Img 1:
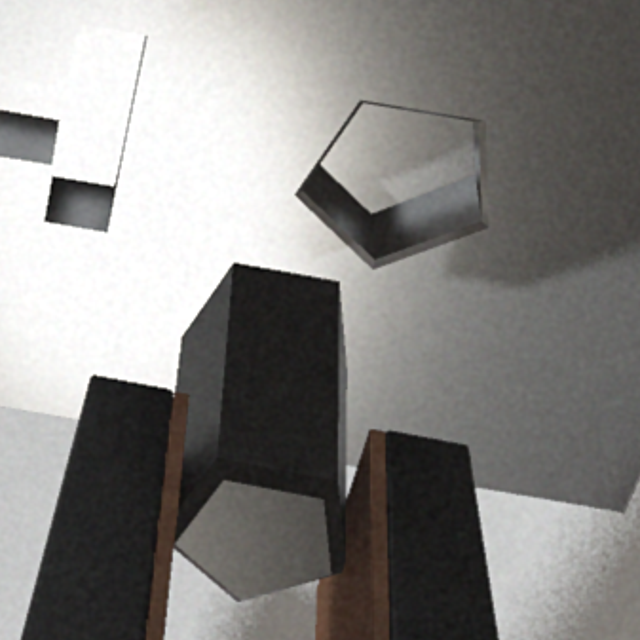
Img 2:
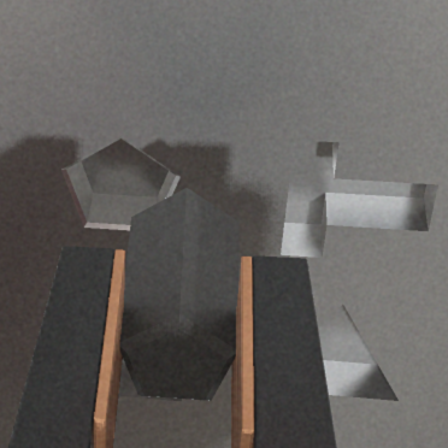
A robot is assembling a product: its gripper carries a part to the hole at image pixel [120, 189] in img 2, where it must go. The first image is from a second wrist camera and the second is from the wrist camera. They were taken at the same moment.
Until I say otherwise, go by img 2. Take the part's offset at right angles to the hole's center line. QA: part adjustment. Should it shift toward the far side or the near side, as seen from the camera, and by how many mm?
Far side, 7 mm
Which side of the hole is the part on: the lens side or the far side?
the lens side
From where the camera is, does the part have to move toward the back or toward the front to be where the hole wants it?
back
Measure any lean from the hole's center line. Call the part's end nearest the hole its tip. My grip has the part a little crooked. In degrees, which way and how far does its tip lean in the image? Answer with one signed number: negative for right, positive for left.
2°
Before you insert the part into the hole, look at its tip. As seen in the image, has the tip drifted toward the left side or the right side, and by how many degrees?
The left side, 2 degrees
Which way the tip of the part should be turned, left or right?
It should be turned to the right.
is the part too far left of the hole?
no
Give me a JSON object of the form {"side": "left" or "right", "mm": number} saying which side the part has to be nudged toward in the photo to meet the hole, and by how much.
{"side": "left", "mm": 10}
